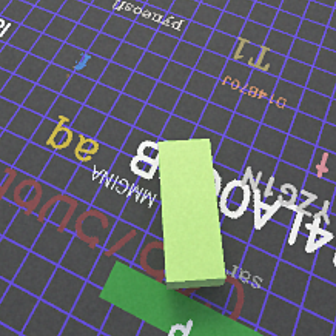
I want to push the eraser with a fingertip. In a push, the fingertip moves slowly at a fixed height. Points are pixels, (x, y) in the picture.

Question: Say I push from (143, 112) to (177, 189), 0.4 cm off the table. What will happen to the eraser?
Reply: It slides along with almost no turn.

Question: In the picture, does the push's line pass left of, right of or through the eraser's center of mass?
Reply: Through it

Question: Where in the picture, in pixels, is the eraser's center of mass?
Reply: (189, 210)

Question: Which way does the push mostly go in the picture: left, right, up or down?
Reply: down
